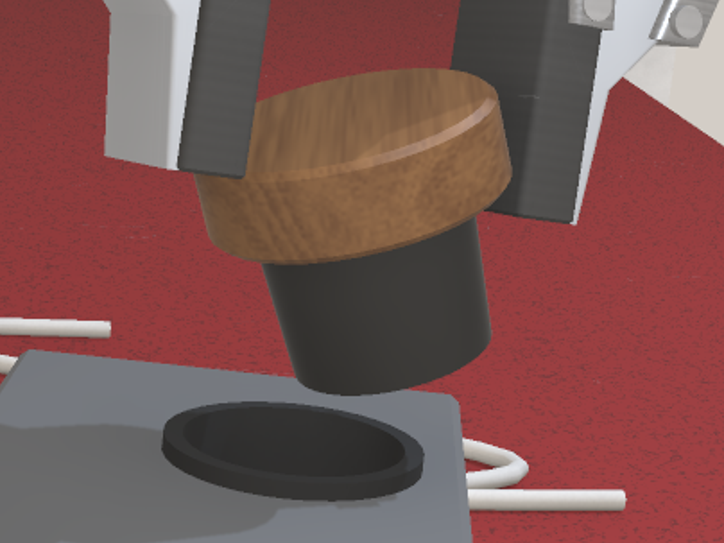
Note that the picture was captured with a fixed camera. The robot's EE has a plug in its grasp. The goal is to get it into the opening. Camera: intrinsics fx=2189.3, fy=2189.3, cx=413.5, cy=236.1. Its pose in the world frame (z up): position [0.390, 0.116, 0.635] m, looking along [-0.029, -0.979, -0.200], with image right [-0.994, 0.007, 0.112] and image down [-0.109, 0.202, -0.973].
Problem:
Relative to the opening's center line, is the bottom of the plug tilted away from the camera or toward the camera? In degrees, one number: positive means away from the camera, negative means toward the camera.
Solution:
9

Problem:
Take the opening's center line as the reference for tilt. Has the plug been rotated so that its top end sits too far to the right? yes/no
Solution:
no

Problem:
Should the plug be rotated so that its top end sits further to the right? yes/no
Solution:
yes

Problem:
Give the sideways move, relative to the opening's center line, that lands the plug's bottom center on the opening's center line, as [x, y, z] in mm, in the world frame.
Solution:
[12.2, 5.3, 0.0]

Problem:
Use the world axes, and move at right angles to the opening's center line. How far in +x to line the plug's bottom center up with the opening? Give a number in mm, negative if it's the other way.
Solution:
12

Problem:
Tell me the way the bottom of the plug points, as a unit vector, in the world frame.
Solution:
[-0.30, -0.14, -0.94]

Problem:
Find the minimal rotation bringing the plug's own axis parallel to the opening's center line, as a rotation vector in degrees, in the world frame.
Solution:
[8, -18, 0]

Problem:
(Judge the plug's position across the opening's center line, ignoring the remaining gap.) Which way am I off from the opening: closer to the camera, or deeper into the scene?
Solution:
Deeper into the scene.

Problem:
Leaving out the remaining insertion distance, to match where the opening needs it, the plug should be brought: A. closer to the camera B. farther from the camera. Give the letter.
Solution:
A
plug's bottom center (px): (392, 350)
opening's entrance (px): (294, 440)
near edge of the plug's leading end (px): (394, 391)
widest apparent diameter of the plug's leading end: 201 px
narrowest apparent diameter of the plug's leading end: 77 px
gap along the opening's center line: 13 mm
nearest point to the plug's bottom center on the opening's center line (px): (303, 351)
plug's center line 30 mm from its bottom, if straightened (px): (416, 139)
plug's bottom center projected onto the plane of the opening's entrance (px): (382, 438)
